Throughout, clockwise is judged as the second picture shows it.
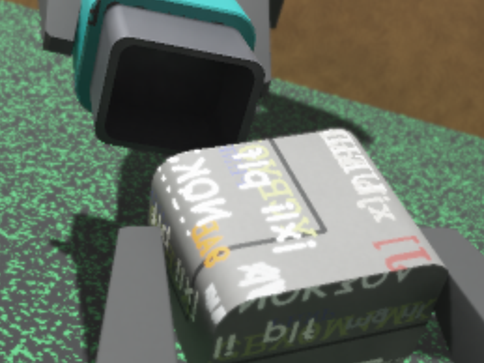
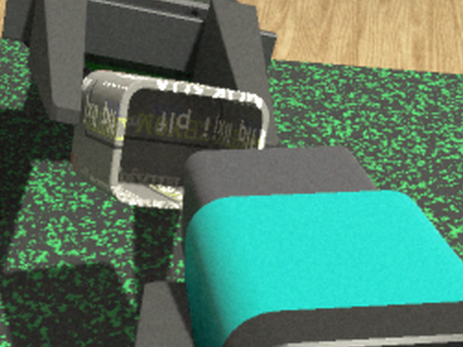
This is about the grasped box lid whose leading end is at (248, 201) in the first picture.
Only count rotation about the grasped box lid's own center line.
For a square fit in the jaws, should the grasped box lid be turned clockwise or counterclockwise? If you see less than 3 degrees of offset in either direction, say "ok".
ok
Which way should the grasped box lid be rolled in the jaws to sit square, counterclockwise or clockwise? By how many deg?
2 degrees clockwise
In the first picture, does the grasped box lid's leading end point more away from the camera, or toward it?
away
